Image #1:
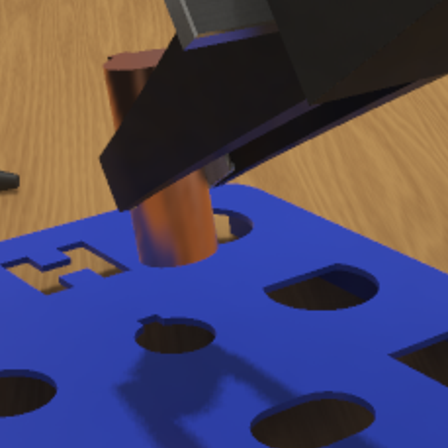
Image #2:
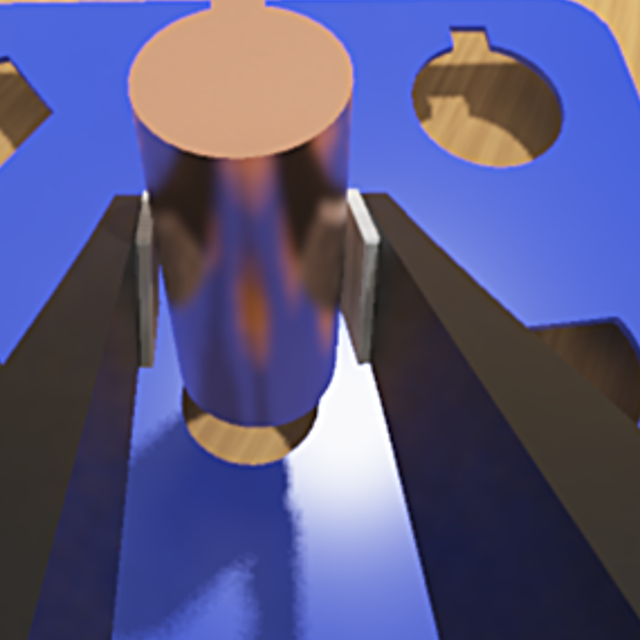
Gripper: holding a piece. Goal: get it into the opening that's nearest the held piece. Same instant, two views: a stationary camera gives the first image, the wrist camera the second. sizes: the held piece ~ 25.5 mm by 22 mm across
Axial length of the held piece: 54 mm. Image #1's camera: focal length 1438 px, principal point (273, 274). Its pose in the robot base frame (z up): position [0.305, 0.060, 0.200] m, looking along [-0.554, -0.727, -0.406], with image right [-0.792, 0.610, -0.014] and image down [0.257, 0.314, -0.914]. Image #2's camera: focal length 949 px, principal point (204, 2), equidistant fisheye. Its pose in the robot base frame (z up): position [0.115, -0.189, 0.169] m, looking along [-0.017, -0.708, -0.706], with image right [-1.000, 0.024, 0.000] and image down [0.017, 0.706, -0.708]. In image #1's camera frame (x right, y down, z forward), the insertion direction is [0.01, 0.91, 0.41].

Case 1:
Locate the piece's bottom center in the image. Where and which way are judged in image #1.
(178, 252)
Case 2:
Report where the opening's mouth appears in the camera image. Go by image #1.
(175, 335)
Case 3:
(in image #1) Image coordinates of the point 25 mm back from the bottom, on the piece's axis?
(163, 165)
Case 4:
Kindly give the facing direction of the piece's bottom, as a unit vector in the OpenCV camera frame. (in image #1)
[0.14, 0.92, 0.35]
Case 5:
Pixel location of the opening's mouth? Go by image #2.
(250, 399)
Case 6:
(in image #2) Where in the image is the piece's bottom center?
(258, 358)
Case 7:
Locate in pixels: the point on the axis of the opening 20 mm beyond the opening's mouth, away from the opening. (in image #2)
(256, 351)
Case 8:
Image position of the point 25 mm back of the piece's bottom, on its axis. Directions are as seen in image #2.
(251, 253)
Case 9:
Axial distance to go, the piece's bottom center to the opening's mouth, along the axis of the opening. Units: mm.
26.8 mm
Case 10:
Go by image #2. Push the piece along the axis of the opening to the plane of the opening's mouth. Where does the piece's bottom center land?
(250, 422)
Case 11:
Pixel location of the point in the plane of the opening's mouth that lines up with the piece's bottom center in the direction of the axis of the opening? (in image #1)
(182, 340)
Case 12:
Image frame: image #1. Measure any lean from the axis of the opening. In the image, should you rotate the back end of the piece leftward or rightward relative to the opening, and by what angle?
Rightward, 7°
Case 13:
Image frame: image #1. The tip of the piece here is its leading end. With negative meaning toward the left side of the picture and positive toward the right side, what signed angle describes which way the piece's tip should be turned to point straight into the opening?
-7°
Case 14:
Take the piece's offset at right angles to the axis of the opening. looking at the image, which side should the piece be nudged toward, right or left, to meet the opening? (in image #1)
left
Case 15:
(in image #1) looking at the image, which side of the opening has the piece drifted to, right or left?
right
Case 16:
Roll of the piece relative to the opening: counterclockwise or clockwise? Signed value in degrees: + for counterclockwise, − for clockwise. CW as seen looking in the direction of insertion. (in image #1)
-1
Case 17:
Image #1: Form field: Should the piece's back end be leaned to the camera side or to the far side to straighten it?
The back end should be leaned 4° to the camera side.
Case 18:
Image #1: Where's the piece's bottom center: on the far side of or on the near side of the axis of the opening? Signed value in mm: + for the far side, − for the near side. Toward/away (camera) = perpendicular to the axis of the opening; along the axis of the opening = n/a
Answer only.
-3.7
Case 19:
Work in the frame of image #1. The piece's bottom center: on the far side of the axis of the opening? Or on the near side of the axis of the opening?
near side
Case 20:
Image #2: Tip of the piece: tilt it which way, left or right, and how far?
5° to the left
